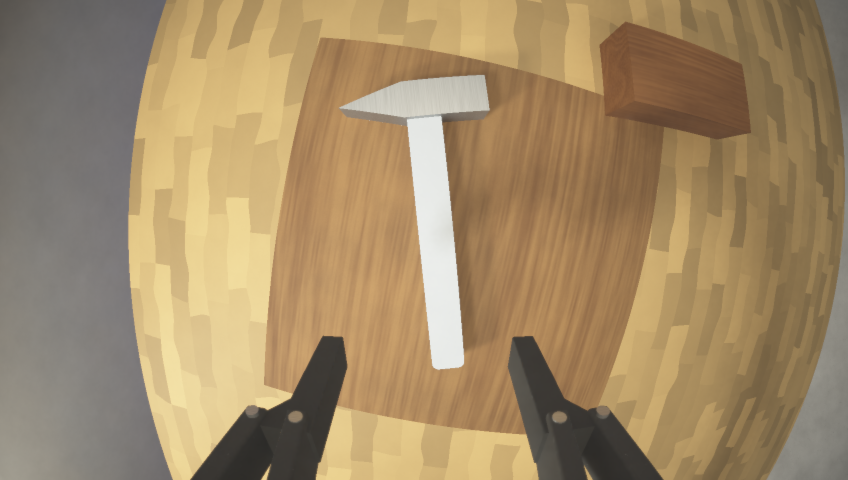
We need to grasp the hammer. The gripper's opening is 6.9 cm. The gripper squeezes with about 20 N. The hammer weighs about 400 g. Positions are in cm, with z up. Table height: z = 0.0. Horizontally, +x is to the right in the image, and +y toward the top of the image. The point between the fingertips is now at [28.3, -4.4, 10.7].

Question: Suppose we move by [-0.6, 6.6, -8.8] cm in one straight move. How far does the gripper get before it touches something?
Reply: All the way

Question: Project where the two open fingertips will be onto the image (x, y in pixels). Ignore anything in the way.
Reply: [364, 198] and [473, 197]
